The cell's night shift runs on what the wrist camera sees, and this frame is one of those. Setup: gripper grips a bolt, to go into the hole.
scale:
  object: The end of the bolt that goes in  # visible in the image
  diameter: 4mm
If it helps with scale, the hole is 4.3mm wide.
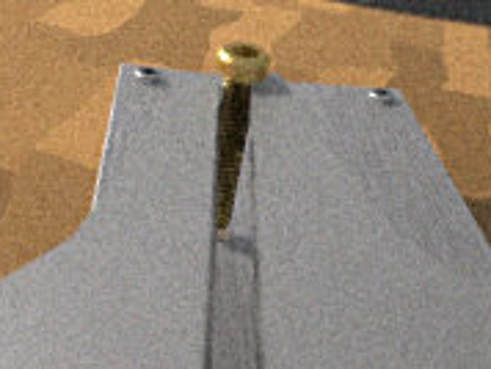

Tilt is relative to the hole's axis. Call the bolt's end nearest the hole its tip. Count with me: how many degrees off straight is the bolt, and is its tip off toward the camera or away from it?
3 degrees, away from the camera.
